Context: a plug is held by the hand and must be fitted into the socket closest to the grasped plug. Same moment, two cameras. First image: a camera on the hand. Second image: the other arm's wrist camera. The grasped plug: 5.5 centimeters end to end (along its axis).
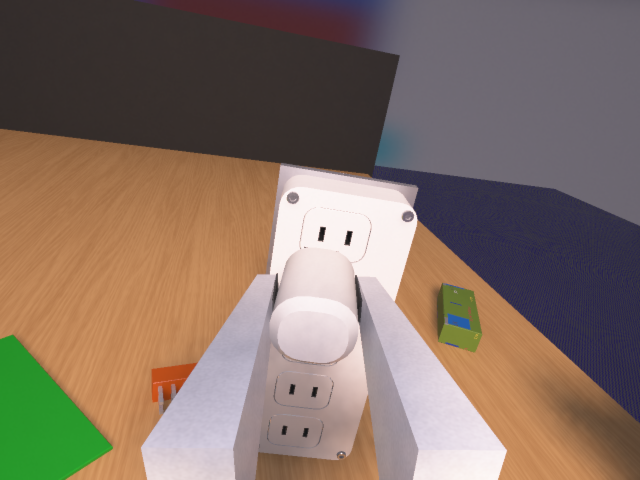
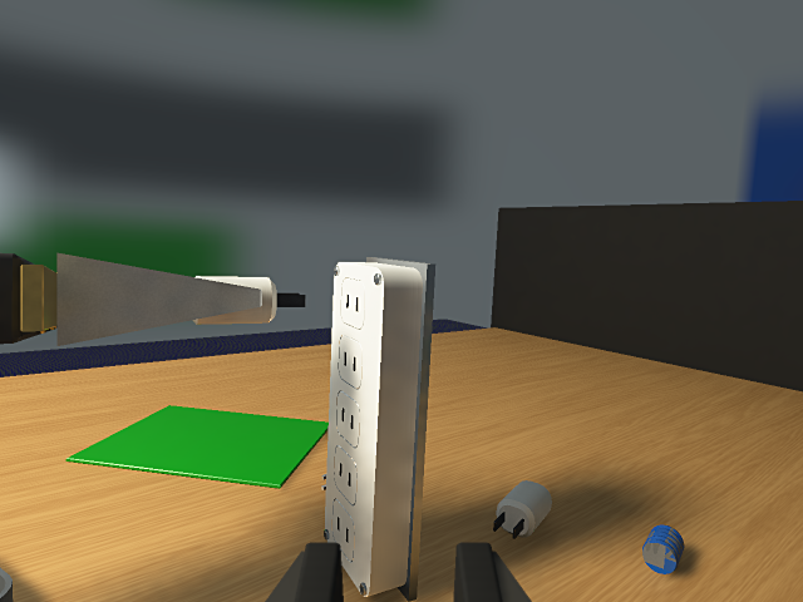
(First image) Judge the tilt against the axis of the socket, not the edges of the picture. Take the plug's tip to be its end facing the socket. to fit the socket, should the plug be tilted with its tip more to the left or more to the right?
left

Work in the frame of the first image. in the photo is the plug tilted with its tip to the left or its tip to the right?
right

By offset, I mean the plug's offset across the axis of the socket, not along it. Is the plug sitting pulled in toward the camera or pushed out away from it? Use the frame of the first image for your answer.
Pulled in toward the camera, 2.9 mm.

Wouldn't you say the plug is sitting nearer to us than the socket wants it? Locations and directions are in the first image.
Yes

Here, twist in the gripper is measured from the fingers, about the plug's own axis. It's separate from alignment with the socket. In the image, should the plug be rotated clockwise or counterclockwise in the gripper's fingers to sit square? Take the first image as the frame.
counterclockwise

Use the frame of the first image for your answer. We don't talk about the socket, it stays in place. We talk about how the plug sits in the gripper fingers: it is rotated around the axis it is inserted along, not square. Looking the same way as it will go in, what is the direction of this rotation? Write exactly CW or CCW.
CW

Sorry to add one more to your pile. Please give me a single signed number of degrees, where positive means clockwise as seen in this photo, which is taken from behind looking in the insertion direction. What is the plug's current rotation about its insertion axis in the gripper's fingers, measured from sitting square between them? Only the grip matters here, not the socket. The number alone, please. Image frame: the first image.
5

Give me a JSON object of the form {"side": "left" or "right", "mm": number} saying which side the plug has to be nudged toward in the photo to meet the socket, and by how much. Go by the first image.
{"side": "right", "mm": 7.1}

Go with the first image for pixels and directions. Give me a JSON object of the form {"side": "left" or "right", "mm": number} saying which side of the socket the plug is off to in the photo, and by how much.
{"side": "left", "mm": 7.1}

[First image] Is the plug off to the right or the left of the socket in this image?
The left
